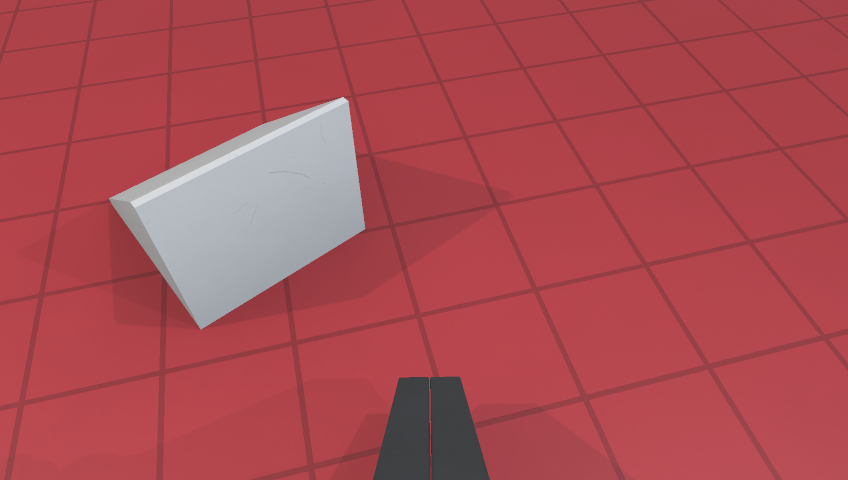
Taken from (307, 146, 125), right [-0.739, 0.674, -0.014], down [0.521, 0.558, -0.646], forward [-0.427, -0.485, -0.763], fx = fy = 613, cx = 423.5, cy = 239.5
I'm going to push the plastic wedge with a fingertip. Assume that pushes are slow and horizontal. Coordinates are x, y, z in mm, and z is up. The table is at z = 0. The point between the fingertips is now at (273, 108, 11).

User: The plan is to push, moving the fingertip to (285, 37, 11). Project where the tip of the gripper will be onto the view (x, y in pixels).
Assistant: (194, 243)

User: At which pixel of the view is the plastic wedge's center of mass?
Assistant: (237, 195)

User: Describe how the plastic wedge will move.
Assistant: It slides, and turns clockwise by about 35° (seen from above).
